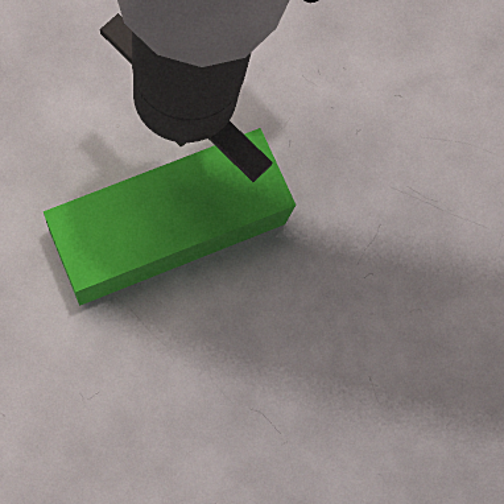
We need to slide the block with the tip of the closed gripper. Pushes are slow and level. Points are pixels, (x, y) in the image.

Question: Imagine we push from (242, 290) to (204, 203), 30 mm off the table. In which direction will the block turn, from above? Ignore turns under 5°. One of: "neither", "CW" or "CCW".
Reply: CCW
